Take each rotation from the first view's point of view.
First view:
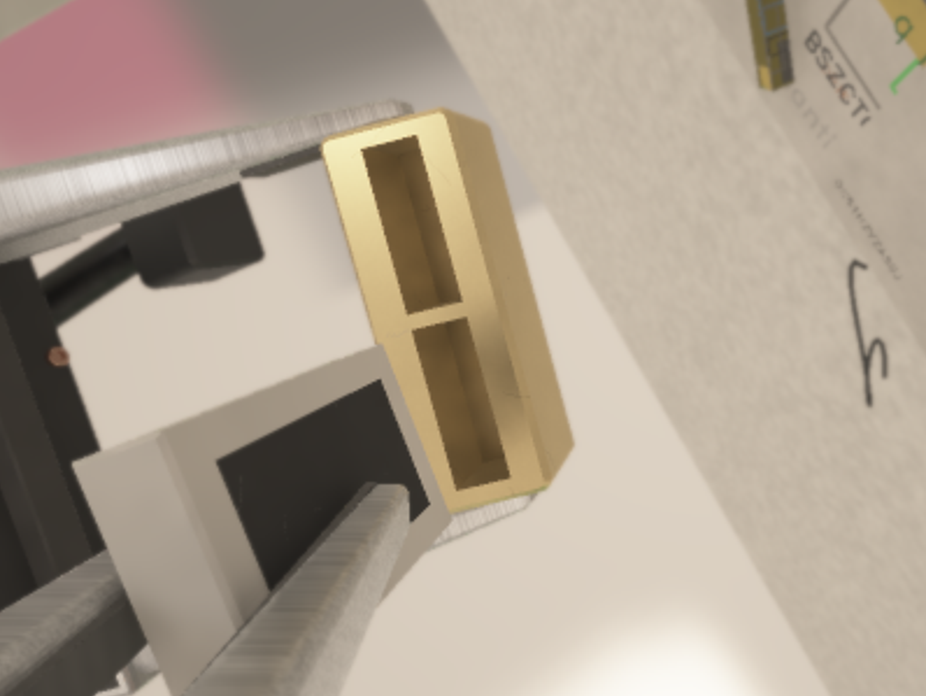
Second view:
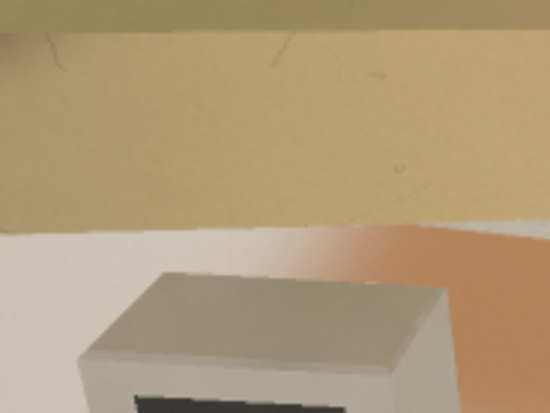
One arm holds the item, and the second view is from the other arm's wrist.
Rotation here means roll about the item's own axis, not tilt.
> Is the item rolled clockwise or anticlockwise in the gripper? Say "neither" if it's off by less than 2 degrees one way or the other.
Anticlockwise

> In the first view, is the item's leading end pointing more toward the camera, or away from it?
Away

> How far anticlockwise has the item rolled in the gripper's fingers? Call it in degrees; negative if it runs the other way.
21
